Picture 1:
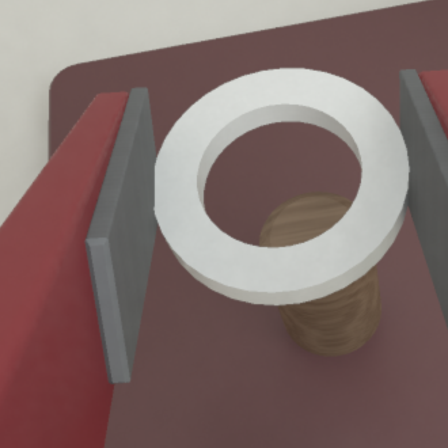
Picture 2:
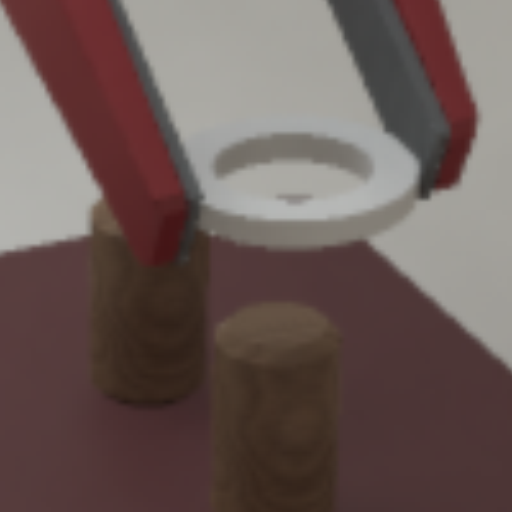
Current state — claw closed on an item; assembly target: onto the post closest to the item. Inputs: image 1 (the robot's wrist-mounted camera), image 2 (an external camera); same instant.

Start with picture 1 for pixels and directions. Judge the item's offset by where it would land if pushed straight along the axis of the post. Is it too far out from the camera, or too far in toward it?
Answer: Too far in toward the camera, 1.6 mm.
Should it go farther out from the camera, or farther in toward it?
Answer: Farther out from the camera, 1.6 mm.
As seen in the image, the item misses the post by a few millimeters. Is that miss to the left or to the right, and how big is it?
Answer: To the left, 2.6 mm
